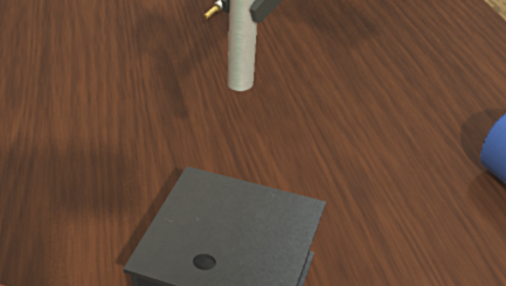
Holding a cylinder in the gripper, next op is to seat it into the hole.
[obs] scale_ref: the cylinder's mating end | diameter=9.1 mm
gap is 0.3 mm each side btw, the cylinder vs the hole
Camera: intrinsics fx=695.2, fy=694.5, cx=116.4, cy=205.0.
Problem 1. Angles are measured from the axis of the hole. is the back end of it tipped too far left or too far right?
left

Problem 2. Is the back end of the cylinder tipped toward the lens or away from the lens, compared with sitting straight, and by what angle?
Toward the lens, 6°

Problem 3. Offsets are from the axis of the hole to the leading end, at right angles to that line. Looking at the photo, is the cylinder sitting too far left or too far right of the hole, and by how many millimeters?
Too far right, 7 mm

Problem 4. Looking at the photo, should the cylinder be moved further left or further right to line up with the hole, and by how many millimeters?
Further left, 7 mm

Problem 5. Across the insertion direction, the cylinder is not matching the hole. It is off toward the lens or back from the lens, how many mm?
Back from the lens, 11 mm.

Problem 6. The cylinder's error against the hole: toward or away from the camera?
Away
